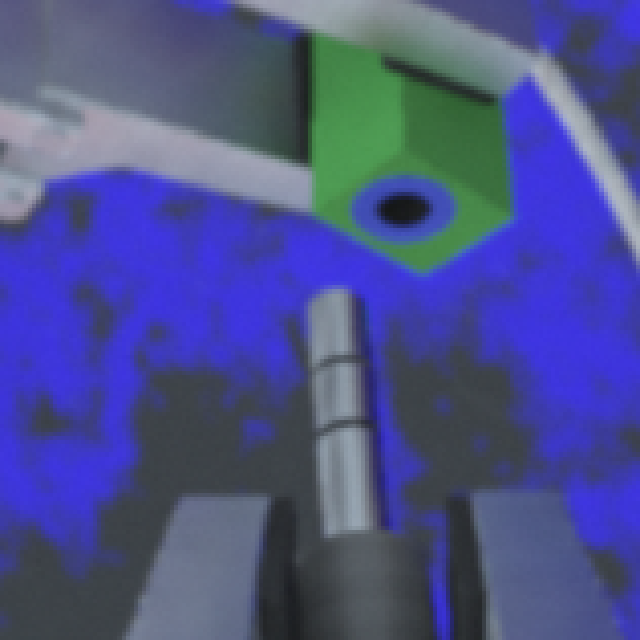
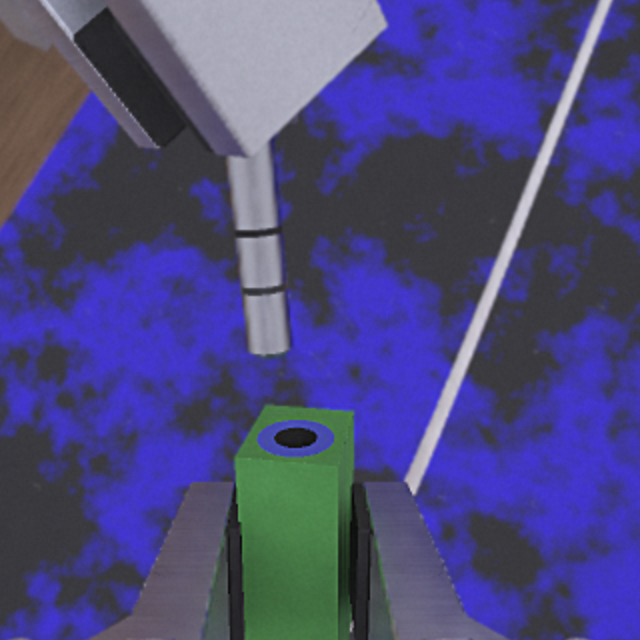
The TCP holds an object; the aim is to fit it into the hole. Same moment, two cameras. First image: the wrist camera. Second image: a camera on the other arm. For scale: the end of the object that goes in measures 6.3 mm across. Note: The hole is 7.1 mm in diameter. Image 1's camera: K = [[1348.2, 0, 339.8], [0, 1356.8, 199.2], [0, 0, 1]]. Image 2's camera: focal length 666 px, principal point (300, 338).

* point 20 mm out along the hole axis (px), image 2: (293, 320)
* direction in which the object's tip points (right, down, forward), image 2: [0.09, 0.96, 0.28]
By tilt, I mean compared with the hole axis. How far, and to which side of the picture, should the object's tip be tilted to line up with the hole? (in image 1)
5° to the right
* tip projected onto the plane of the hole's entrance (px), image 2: (275, 473)
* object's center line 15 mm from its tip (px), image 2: (259, 245)
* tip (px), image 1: (336, 300)
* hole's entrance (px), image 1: (403, 209)
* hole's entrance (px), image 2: (295, 437)
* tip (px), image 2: (271, 353)
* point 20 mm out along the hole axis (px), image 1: (408, 351)
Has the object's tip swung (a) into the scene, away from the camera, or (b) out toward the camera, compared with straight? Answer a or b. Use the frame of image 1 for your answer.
a
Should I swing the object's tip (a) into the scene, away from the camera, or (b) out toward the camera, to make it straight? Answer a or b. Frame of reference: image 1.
b
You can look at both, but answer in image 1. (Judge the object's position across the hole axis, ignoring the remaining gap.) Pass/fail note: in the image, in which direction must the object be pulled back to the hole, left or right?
Right
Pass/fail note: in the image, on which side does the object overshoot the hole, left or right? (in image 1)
Left
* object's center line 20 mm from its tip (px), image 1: (352, 466)
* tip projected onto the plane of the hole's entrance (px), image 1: (337, 166)
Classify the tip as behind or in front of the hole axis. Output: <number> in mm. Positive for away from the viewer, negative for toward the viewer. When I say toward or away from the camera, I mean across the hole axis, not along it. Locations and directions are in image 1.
-8.3
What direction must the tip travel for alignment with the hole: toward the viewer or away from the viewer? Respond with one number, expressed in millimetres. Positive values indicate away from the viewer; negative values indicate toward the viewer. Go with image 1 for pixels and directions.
+8.3
